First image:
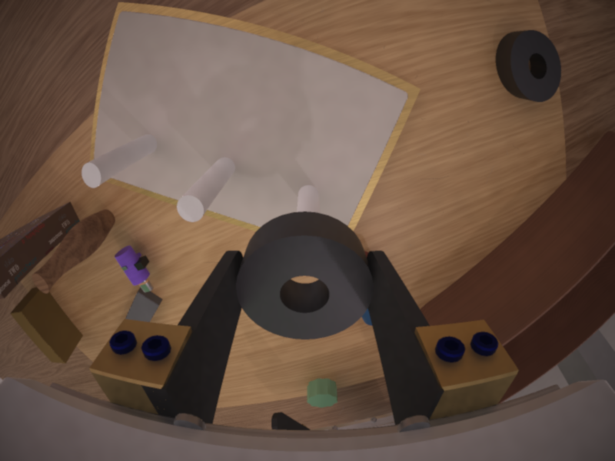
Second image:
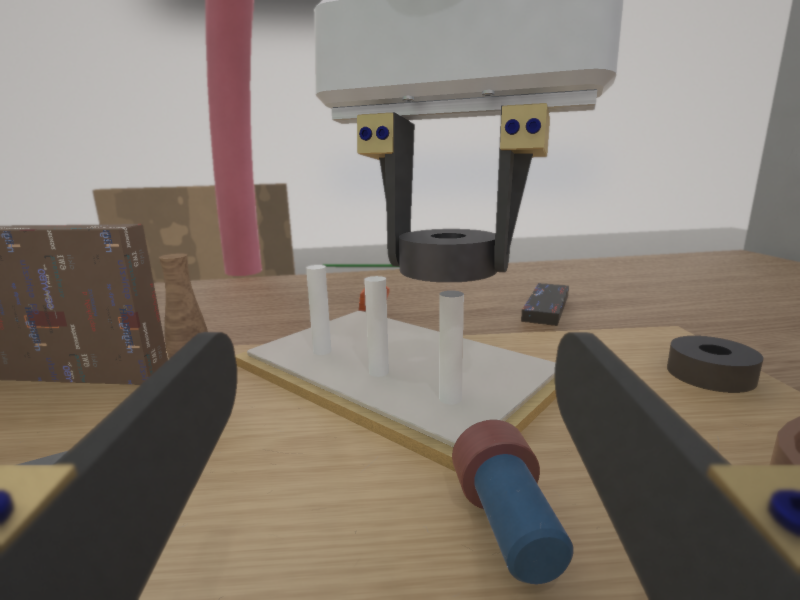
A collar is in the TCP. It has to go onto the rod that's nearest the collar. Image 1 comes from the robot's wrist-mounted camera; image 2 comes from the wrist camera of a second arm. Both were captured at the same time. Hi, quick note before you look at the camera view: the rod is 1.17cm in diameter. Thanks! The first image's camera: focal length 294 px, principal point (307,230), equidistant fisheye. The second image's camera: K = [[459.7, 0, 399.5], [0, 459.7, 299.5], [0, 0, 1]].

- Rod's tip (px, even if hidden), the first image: (308,247)
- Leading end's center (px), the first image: (304,266)
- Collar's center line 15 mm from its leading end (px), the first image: (304,292)
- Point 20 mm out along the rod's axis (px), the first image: (309,277)
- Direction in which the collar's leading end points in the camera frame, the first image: [0.00, -0.48, 0.87]
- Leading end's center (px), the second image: (448,270)
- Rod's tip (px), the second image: (451,293)
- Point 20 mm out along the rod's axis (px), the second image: (451,252)
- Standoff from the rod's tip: 11.6 mm
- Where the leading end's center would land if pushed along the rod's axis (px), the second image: (447,294)
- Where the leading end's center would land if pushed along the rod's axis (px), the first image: (305,249)
